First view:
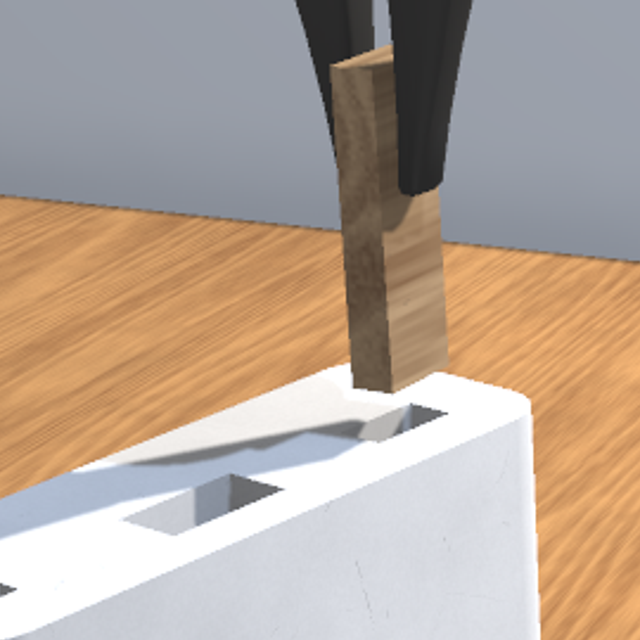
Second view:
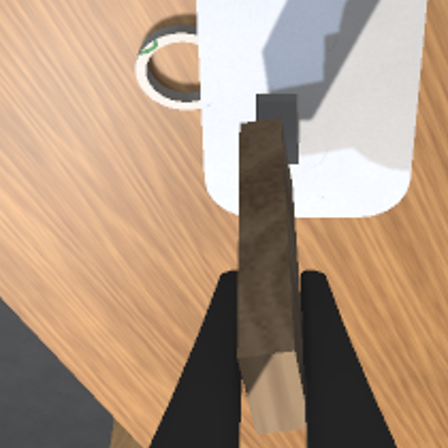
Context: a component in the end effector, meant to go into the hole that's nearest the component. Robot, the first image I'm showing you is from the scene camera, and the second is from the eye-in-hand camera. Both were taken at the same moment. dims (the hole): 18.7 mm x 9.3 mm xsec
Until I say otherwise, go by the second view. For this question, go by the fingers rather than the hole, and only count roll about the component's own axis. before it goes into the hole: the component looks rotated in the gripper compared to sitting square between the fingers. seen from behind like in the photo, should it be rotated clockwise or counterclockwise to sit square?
clockwise

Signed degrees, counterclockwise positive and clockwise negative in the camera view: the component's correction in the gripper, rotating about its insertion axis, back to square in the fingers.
-8°

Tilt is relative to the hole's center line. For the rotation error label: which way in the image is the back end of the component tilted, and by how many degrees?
Right, 2°

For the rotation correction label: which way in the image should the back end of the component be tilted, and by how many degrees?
Left, 2°

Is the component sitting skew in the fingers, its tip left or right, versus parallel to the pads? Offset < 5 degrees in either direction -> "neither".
neither

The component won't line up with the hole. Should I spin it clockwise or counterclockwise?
Spin it 8° clockwise.

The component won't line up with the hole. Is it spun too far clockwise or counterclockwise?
It's spun 8° too far counterclockwise.

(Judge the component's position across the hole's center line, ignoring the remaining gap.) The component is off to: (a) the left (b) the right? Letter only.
a

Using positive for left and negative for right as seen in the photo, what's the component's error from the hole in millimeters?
+2.4 mm

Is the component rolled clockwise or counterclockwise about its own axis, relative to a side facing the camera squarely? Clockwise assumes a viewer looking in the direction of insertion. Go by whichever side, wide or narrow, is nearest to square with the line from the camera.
Counterclockwise
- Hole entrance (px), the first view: (395, 422)
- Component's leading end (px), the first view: (401, 376)
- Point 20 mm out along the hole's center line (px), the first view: (389, 315)
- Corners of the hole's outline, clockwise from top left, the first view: (339, 432), (410, 403), (450, 413), (379, 443)
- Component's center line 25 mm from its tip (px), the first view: (392, 238)
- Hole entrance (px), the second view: (277, 129)
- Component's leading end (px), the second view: (266, 154)
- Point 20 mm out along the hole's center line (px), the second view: (278, 190)
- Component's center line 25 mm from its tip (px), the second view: (269, 241)
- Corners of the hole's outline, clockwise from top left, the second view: (256, 93), (300, 93), (298, 163), (256, 163)
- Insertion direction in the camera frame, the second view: [0.00, -0.47, 0.88]
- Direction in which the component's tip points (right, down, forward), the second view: [-0.03, -0.48, 0.88]
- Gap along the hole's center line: 9.2 mm
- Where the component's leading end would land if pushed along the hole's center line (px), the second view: (266, 128)
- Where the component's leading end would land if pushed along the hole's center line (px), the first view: (403, 426)
